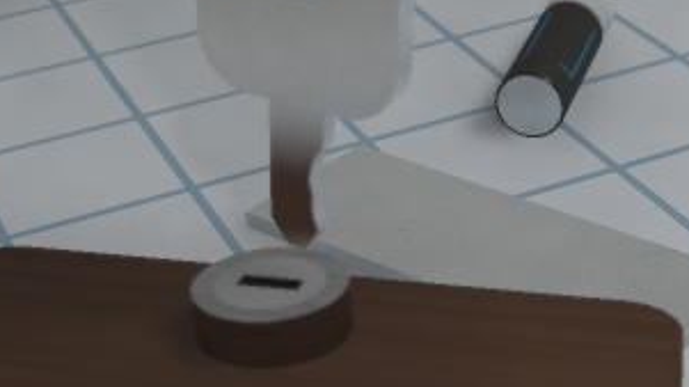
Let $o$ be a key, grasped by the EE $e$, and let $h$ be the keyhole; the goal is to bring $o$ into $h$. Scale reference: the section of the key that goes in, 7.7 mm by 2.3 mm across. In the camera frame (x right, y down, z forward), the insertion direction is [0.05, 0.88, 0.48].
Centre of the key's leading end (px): [303, 243]
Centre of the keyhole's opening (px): [270, 282]
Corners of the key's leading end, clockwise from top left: [290, 244], [300, 236], [316, 241], [306, 249]
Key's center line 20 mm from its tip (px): [302, 88]
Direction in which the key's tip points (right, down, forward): [-0.04, 0.86, 0.50]
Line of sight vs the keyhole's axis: 62.6 degrees
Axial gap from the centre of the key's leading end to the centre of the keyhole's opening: 5.1 mm
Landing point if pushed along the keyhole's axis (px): [307, 280]

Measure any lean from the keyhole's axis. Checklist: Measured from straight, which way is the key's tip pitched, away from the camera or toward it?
The tip is pitched 2.3° away from the camera.

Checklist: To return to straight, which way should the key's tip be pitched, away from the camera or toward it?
The tip should be pitched 2.3° toward the camera.

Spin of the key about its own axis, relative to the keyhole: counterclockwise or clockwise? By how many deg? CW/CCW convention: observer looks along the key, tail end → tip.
12.7 degrees clockwise

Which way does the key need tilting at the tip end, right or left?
Right
